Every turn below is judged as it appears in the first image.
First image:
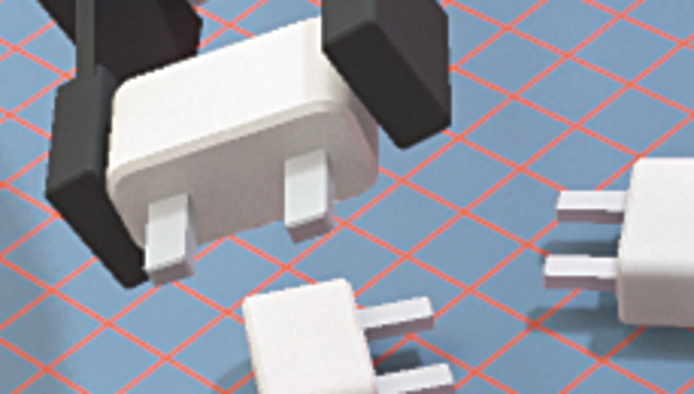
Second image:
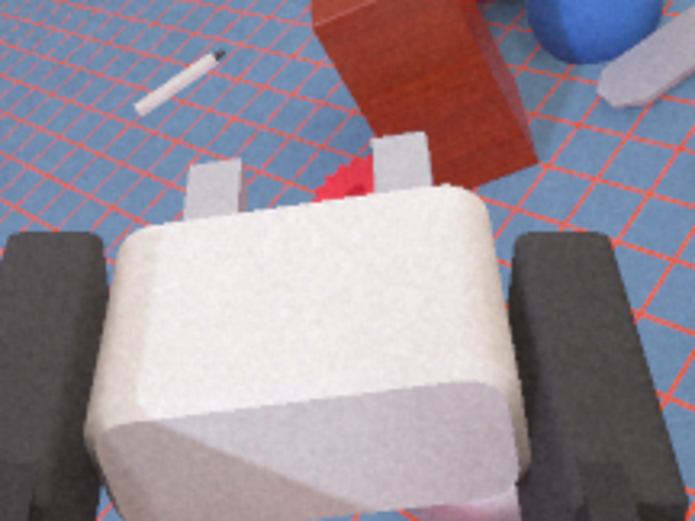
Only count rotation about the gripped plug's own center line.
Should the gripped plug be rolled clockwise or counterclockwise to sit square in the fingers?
counterclockwise
